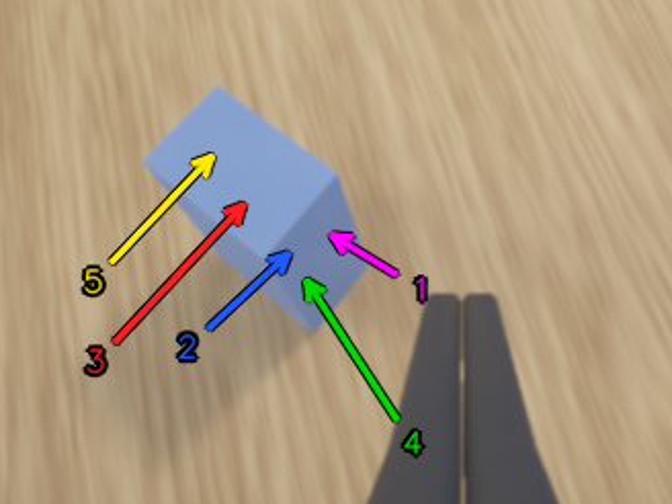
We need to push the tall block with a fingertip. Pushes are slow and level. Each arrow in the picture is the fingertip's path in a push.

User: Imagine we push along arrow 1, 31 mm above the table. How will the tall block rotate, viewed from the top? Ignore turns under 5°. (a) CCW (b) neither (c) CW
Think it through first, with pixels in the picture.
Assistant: The push goes from (395, 274) to (332, 235).
In the picture, it goes mostly left.
The center of mass is at (270, 221). Projected to the push's height, it's at (277, 233).
The push's line passes above the center of mass.
Pushing left, above the center of mass, turns it counterclockwise.
Answer: a
